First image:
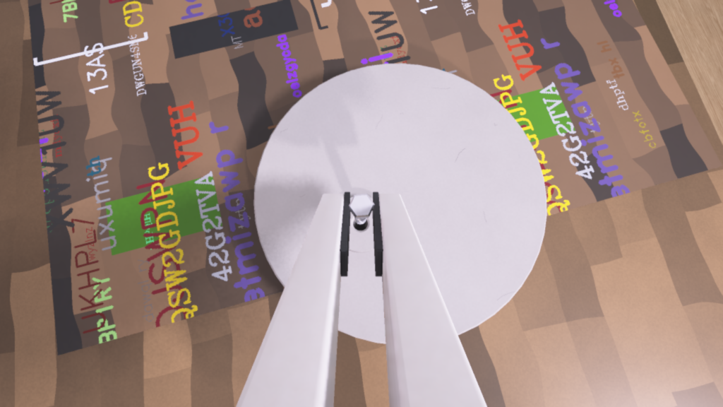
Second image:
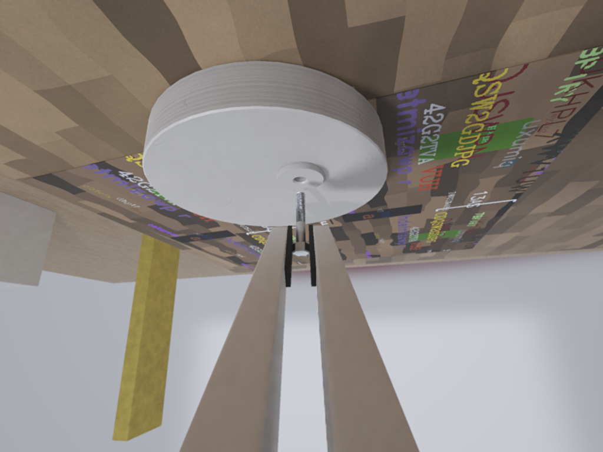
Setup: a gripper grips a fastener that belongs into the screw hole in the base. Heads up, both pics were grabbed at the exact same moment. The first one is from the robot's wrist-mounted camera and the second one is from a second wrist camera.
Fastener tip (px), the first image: [360, 218]
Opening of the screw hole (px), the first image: [360, 223]
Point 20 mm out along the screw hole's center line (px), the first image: [360, 208]
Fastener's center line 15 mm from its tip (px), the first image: [361, 211]
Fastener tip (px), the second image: [300, 194]
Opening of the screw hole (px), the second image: [300, 180]
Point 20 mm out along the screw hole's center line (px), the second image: [301, 224]
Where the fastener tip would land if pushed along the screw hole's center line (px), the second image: [300, 180]
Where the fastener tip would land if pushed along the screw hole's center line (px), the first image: [360, 222]
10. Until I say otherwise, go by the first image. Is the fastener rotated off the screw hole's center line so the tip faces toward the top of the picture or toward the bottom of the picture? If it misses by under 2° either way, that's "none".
Up
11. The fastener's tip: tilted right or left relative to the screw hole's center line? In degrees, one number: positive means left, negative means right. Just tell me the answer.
+1
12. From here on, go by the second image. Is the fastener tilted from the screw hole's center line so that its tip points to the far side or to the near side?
Far side
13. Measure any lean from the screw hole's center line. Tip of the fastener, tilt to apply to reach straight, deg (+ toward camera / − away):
5°
